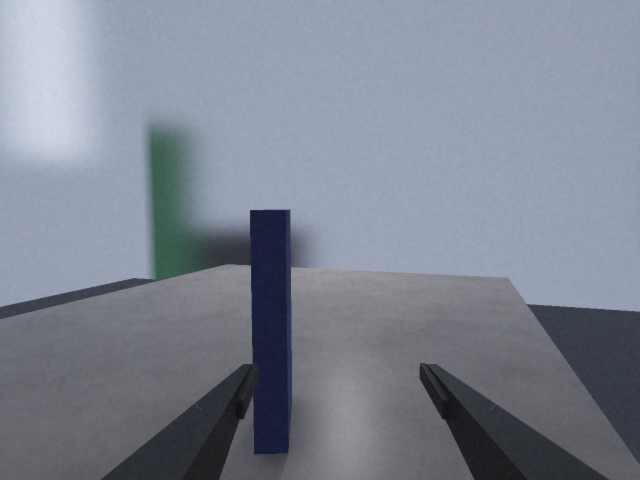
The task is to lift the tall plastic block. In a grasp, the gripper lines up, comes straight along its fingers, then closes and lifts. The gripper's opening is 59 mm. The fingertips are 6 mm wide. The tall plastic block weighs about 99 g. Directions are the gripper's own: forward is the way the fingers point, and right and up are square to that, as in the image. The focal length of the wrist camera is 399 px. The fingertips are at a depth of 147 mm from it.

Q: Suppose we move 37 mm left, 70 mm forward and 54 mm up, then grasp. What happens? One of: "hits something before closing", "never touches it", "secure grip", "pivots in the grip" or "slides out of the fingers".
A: secure grip
